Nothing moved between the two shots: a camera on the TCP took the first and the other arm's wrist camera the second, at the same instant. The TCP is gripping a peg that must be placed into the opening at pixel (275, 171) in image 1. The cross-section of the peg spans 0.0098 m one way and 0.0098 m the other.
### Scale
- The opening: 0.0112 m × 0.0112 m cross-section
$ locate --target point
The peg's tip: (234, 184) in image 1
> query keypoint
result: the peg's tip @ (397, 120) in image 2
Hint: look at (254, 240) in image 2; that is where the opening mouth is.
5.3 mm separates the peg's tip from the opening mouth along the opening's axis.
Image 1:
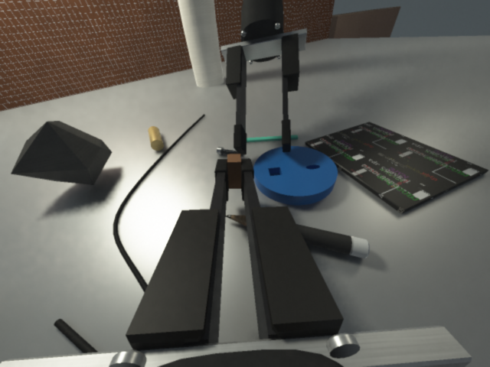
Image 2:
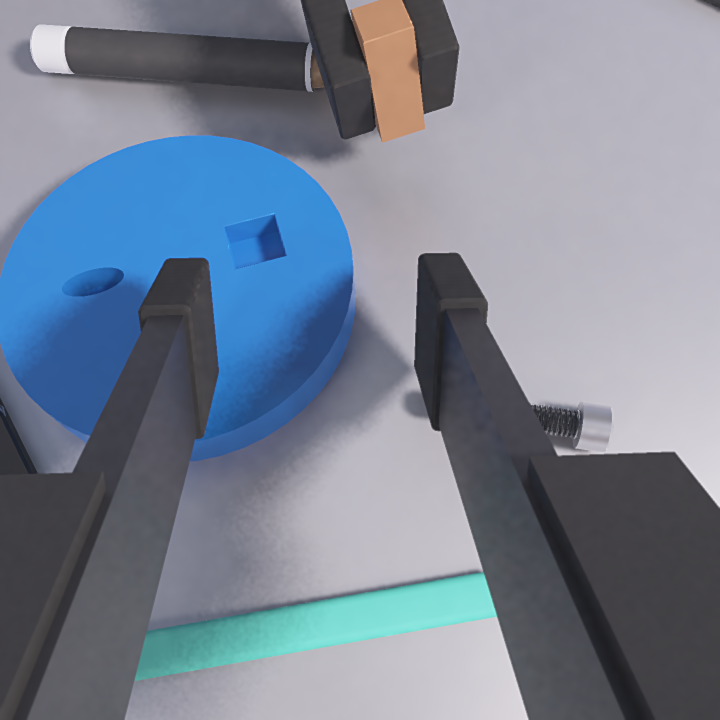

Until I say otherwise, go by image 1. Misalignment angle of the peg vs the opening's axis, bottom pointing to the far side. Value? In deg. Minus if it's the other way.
2
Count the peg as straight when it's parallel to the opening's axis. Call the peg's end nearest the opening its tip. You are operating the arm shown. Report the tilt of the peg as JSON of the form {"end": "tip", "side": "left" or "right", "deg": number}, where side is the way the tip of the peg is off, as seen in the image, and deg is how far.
{"end": "tip", "side": "left", "deg": 7}
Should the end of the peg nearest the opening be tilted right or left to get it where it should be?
right
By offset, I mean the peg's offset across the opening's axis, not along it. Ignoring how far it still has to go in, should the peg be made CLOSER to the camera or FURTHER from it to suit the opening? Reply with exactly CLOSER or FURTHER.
FURTHER
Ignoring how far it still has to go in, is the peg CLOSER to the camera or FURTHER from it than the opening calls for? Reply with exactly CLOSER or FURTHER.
CLOSER
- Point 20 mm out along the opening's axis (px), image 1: (275, 153)
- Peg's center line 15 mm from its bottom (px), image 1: (234, 171)
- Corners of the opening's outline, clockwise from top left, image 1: (268, 168), (280, 167), (282, 174), (270, 175)
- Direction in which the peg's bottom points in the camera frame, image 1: [-0.02, 0.71, 0.70]
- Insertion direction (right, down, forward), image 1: [0.09, 0.73, 0.67]
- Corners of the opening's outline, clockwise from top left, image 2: (224, 226), (274, 213), (285, 255), (234, 268)
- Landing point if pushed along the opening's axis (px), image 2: (397, 137)
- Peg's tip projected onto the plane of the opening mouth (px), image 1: (235, 189)
